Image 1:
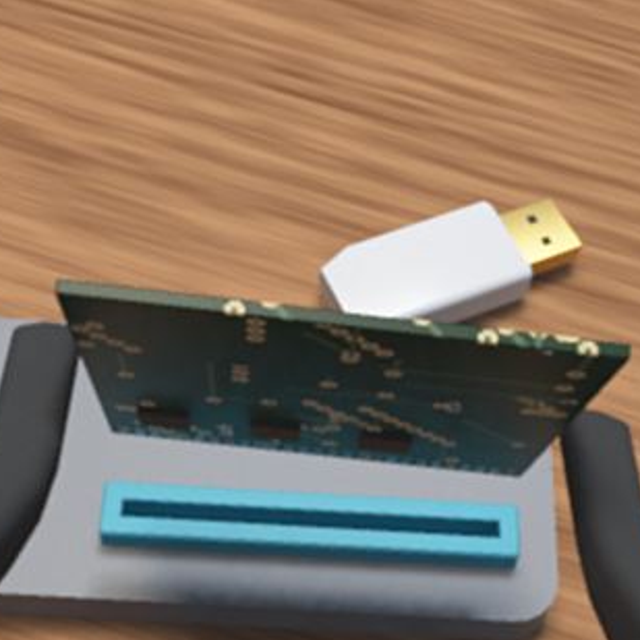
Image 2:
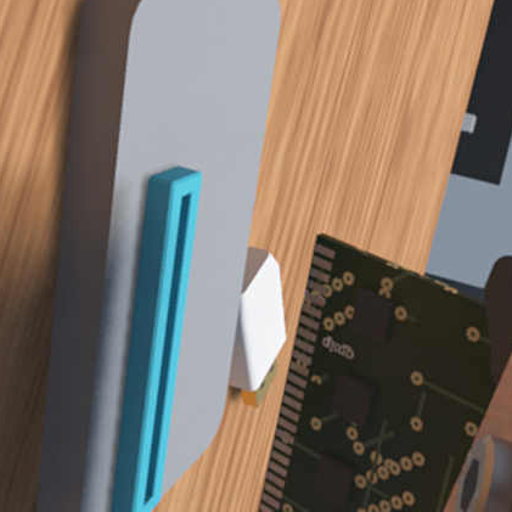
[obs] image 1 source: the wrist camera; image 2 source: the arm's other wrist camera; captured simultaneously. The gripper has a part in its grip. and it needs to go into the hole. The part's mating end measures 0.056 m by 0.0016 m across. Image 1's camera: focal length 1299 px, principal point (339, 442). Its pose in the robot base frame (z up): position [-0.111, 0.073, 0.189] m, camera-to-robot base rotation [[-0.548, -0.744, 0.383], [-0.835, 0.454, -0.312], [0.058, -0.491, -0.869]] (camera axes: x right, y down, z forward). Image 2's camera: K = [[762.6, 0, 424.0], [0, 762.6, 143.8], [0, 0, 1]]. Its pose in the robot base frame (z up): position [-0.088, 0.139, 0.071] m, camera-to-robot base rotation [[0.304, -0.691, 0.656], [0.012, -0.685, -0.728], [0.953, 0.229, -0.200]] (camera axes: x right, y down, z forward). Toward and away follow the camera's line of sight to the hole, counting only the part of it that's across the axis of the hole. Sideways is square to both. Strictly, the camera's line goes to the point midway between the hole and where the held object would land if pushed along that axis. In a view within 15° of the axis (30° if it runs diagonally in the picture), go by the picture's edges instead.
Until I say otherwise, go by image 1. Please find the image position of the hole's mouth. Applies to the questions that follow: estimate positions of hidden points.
(311, 518)

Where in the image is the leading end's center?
(317, 450)

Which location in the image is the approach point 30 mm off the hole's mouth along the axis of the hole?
(320, 417)

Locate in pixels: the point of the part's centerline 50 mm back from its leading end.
(343, 330)

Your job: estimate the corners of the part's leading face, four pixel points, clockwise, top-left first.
(119, 422), (515, 466), (514, 477), (117, 434)

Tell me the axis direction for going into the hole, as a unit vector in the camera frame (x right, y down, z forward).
[-0.06, 0.49, 0.87]

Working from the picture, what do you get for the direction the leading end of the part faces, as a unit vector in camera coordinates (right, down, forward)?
[-0.07, 0.24, 0.97]

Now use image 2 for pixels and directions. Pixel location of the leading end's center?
(284, 395)

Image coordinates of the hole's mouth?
(166, 356)

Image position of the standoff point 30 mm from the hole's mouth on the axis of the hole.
(332, 409)

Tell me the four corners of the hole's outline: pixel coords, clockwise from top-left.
(182, 197), (191, 193), (153, 497), (143, 507)

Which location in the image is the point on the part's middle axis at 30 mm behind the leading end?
(444, 484)

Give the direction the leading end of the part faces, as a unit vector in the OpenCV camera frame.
[-0.85, -0.28, 0.44]

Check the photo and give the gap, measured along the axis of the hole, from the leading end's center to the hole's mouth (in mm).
22 mm

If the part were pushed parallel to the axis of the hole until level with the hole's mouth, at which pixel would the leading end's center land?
(165, 356)

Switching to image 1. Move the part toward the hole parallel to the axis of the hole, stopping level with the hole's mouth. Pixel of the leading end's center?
(311, 520)

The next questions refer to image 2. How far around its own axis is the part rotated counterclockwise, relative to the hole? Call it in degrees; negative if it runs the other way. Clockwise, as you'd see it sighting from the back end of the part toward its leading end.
-3

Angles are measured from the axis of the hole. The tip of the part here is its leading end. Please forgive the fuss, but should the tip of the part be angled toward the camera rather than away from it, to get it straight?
Yes

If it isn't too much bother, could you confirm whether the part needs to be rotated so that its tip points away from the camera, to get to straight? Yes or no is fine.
No
